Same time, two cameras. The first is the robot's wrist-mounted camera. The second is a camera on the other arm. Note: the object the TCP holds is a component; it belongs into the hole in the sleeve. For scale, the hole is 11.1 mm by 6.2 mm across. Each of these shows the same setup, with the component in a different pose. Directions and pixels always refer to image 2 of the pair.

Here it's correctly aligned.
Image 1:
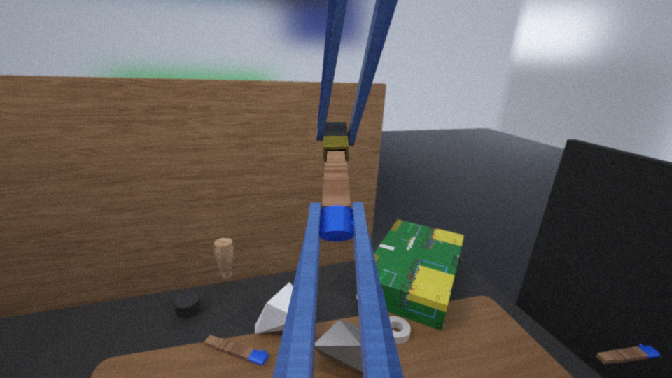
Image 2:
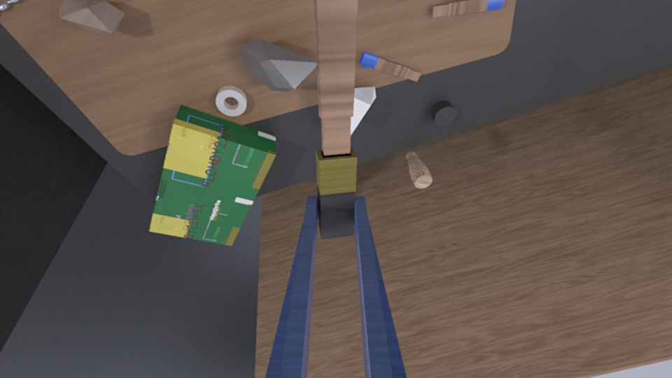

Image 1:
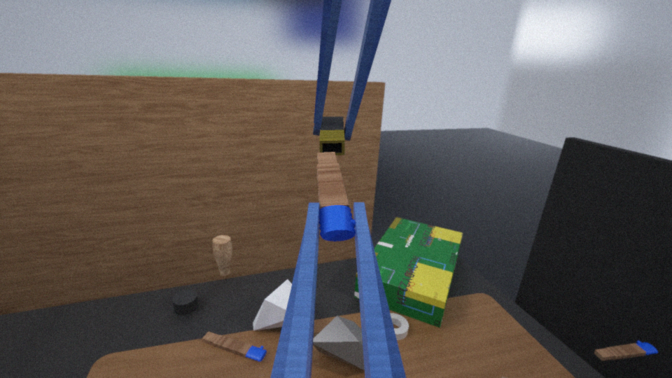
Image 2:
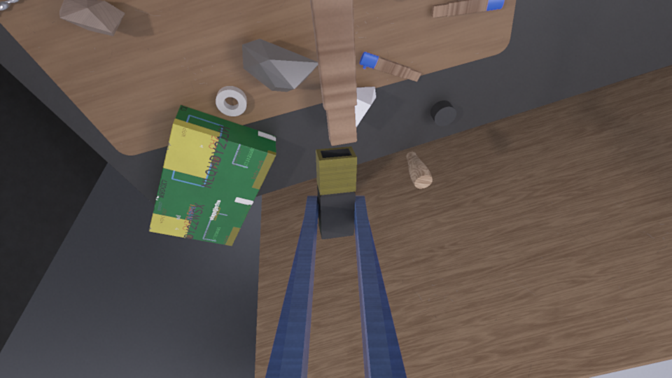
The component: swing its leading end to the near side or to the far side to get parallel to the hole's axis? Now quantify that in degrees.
Near side, 2°

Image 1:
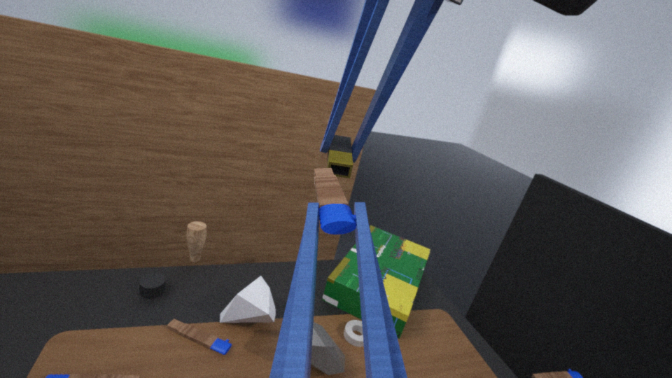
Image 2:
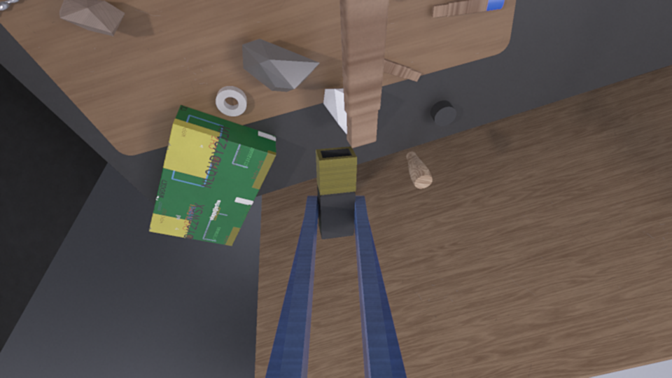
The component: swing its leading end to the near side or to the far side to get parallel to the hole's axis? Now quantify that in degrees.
Near side, 15°

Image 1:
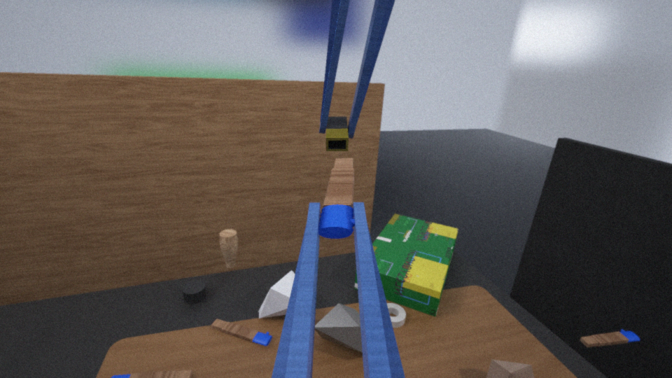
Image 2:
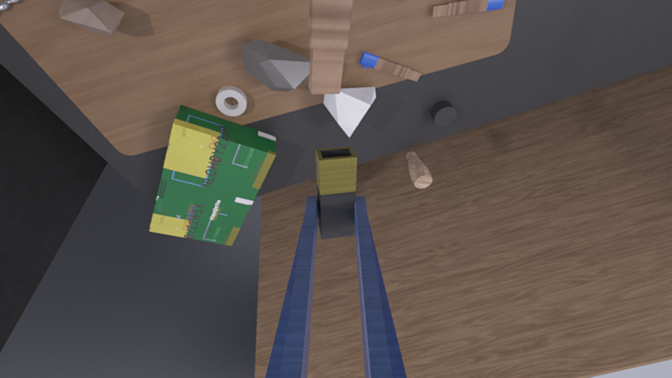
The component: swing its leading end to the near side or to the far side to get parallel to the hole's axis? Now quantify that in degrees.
Near side, 4°
